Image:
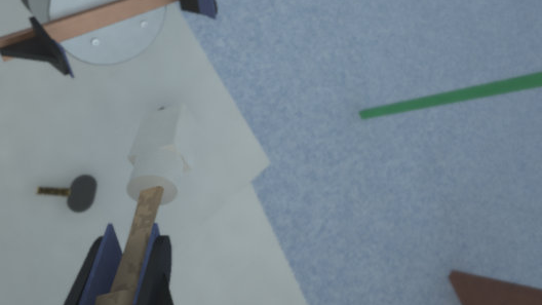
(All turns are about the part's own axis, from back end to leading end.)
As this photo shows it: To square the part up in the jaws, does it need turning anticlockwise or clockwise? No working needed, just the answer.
Clockwise
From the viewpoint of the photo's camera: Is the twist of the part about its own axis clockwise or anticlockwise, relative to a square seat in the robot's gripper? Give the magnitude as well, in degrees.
22° anticlockwise
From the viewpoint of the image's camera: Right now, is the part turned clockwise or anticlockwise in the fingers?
Anticlockwise
